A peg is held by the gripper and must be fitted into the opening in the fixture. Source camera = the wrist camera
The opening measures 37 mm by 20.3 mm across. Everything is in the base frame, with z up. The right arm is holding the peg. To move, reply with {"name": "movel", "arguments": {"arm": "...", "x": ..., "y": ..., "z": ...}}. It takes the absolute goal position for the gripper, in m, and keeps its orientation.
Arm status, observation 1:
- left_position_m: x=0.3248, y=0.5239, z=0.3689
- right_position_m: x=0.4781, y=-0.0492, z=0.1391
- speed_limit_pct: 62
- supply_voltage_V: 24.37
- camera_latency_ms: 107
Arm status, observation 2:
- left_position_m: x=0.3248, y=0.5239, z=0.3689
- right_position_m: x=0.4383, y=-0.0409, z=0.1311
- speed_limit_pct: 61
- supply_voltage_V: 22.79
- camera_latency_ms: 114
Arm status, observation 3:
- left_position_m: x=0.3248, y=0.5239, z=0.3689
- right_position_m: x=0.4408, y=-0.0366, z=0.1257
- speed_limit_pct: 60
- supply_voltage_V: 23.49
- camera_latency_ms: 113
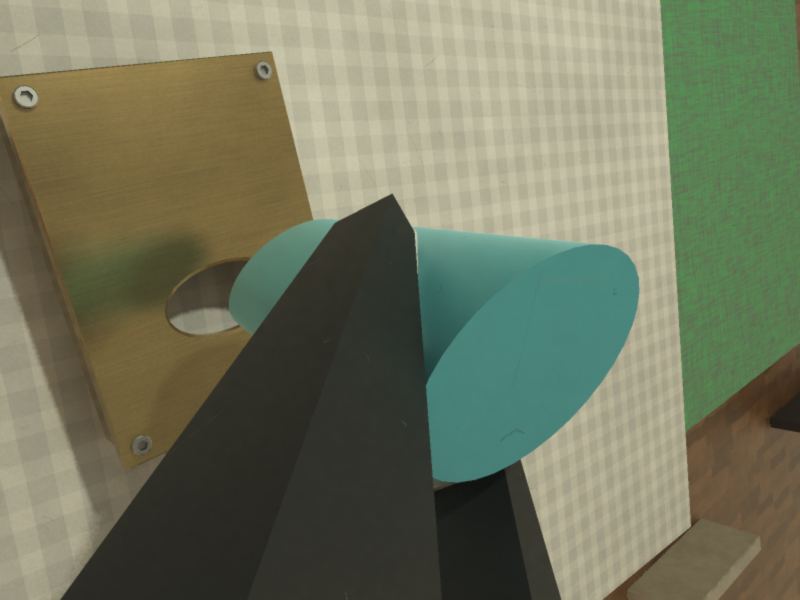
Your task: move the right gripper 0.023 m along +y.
{"name": "movel", "arguments": {"arm": "right", "x": 0.4408, "y": -0.0136, "z": 0.1257}}
